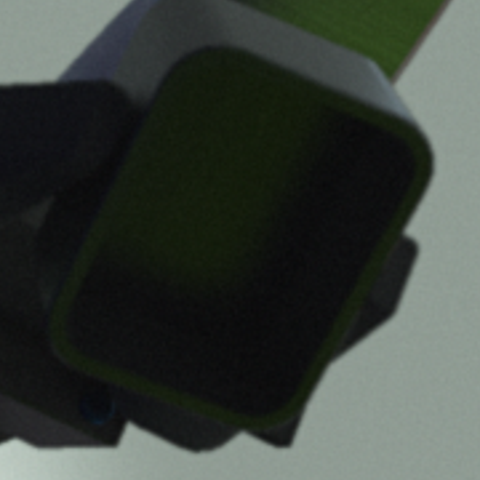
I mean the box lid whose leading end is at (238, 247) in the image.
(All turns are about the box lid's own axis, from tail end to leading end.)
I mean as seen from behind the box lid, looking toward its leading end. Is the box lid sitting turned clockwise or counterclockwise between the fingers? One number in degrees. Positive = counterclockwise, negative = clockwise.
-5

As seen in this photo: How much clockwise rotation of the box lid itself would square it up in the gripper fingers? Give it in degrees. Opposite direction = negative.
+5

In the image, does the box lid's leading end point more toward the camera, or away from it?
toward

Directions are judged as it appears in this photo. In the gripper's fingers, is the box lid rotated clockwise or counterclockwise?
counterclockwise

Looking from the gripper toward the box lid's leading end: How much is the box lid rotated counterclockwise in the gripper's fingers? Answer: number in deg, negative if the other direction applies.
-5
